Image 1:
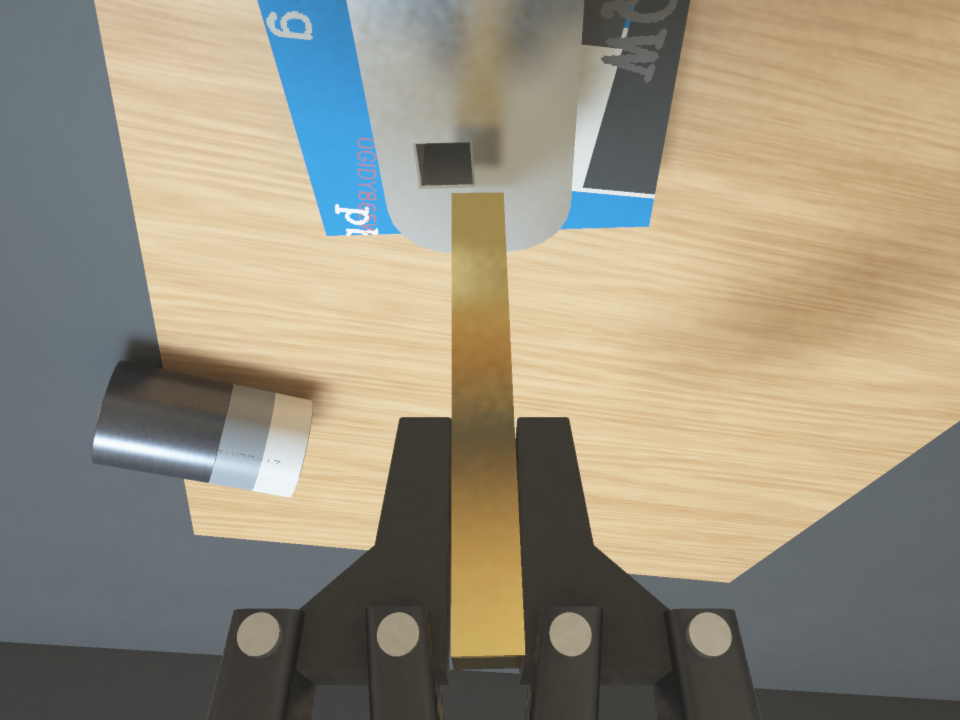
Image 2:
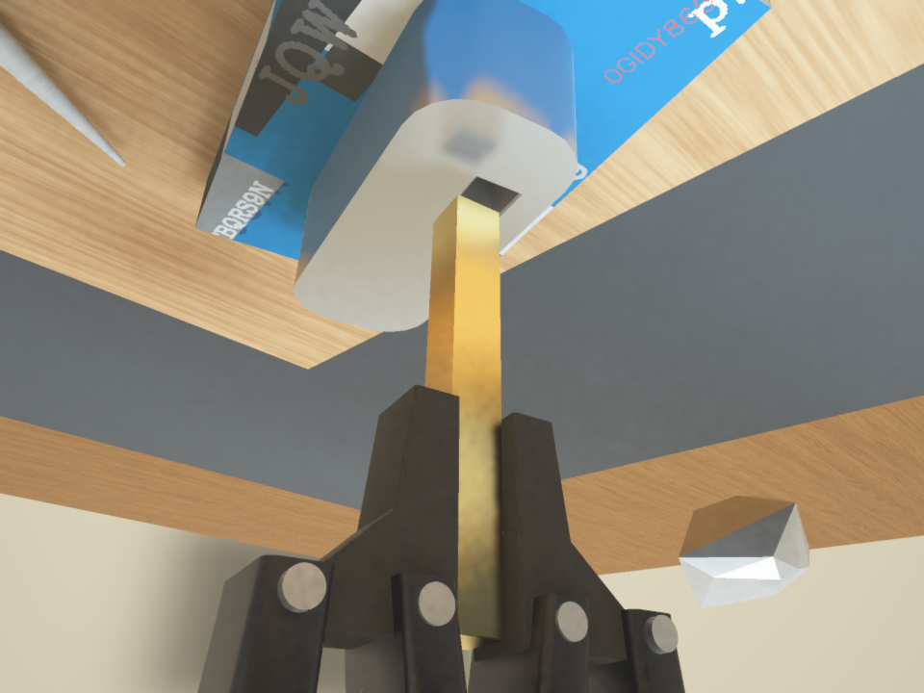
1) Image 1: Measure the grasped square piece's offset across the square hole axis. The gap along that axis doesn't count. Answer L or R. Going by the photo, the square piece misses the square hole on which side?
R
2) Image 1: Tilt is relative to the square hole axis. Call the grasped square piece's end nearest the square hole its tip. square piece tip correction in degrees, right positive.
2
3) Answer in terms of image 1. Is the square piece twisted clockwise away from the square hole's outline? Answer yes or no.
Yes
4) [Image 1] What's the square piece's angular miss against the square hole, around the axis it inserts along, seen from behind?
2 degrees clockwise
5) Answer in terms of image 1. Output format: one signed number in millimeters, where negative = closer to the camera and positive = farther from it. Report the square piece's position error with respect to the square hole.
2.1
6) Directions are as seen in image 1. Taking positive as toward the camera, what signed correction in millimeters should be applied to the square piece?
+2.1 mm
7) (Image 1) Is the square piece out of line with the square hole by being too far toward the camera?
No
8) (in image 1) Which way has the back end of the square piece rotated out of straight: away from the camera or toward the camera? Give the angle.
Away from the camera, 5°
